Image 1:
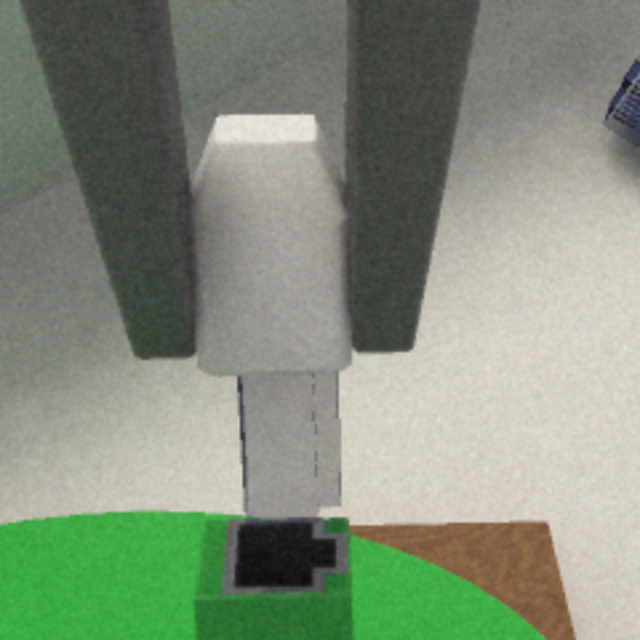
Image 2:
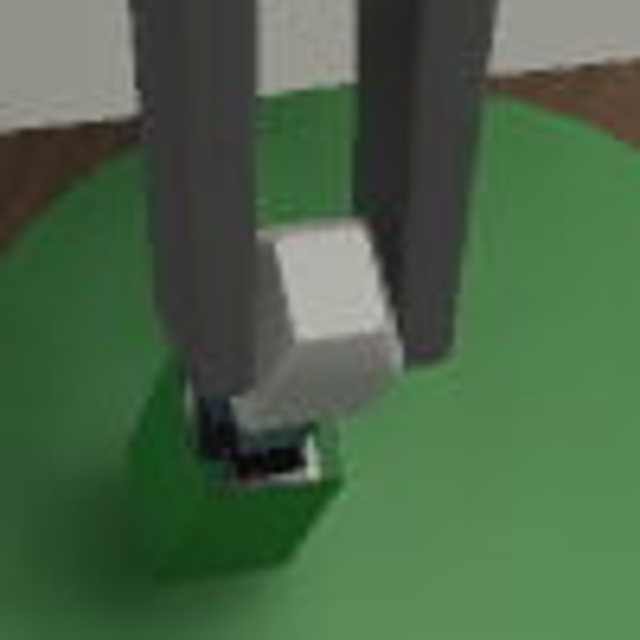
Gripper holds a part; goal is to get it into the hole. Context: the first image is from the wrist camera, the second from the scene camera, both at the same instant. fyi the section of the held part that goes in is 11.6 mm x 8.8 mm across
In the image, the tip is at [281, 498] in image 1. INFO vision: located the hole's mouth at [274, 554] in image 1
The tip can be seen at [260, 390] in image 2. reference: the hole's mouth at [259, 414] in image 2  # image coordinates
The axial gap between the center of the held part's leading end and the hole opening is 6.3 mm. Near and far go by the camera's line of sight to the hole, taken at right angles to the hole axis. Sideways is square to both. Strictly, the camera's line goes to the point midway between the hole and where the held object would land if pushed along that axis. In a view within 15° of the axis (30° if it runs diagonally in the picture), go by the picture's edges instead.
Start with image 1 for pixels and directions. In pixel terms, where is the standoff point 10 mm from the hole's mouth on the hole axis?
[270, 460]

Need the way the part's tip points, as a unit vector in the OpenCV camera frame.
[0.00, 0.87, 0.49]

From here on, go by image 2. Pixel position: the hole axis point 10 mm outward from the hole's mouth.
[277, 382]

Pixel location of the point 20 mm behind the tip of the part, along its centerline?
[300, 330]

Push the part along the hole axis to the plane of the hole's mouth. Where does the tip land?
[249, 410]

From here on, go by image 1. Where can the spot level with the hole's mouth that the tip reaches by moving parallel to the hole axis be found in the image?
[284, 556]

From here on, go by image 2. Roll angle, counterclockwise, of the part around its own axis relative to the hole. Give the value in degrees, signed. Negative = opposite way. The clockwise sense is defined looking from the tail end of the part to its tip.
1

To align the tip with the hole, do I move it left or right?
Right

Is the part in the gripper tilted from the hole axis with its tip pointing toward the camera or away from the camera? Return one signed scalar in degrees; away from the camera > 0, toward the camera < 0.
1

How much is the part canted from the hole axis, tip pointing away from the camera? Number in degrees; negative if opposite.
1

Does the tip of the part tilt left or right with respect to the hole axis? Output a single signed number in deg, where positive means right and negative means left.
-1

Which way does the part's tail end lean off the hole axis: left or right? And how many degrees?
1° right
